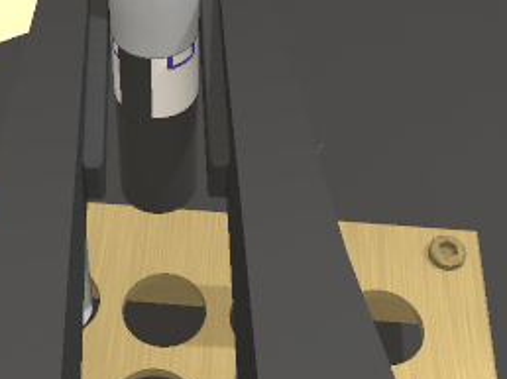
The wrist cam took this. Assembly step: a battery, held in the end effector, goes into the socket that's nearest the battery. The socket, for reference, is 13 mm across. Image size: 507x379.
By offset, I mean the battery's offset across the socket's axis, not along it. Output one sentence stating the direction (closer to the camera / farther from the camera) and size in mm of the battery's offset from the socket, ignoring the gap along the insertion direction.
The battery is 2.0 mm farther from the camera.
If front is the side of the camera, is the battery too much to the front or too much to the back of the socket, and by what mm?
Too much to the back, 2.0 mm.
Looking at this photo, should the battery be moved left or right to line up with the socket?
It should be moved right.
